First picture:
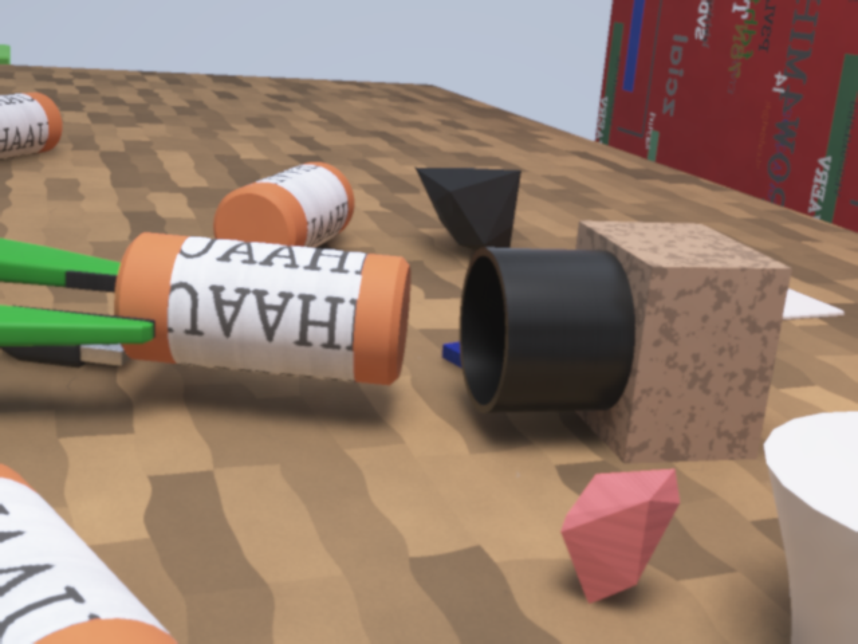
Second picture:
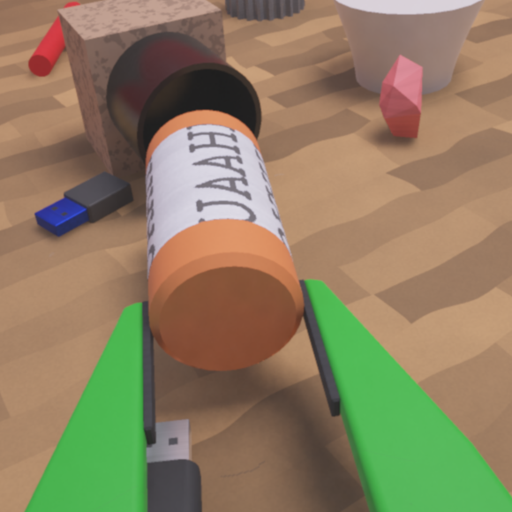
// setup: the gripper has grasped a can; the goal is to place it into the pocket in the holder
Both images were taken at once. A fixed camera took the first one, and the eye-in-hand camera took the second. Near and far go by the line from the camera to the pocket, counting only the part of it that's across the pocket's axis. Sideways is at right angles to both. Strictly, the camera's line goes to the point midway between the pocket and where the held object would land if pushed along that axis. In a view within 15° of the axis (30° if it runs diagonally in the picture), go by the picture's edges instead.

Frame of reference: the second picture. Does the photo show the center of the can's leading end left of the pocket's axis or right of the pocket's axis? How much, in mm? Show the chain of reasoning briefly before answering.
Leading end at [203, 160], pocket at [201, 128]
Gap along the axis ≈ 18.5 mm
Pushed straight in, it lands at [180, 135]
Its miss has a component of 19.8 px left
Scale that way ≈ 3.26 px/mm
Offset = 19.8 / 3.26 = 6.1 mm
So: left, 6.1 mm

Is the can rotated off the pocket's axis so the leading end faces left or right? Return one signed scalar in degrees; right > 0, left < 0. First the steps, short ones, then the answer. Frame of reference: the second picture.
Leading end at [203, 160]
50 mm back along its center line: [219, 264]
If it were straight, that would be at [285, 248]
The difference has a component of 57.2 px left
At about 4.3 px/mm, that's 57.2 / 4.3 = 13.3 mm
Its tail end leans asin(13.3 / 50) = 15° that way, so its leading end points right
So: 15

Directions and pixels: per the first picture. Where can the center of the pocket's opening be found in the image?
[481, 330]

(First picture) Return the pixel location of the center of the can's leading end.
[404, 322]

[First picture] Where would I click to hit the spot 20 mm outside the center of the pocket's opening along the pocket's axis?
[404, 330]

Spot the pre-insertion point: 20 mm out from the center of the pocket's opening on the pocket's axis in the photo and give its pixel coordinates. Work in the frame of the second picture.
[228, 155]

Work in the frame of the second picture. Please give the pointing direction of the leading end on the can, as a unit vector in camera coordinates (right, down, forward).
[-0.14, -0.58, 0.80]

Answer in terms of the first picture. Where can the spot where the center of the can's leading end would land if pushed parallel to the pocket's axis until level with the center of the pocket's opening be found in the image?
[474, 322]

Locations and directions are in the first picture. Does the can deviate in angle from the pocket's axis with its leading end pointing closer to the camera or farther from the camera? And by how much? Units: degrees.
closer, 18°

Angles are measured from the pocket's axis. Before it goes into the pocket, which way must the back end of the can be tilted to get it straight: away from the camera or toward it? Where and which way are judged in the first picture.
The back end must be tilted 18° toward the camera.
